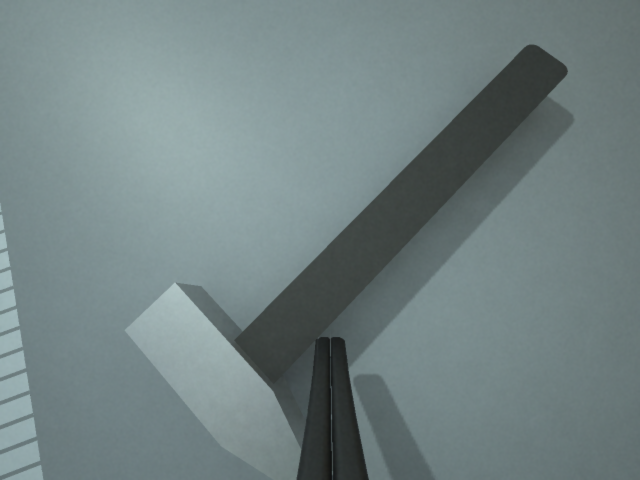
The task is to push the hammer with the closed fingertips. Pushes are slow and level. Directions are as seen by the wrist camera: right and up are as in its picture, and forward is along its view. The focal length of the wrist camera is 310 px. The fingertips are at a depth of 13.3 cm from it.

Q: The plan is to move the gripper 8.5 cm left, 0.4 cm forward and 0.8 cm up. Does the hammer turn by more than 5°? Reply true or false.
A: true
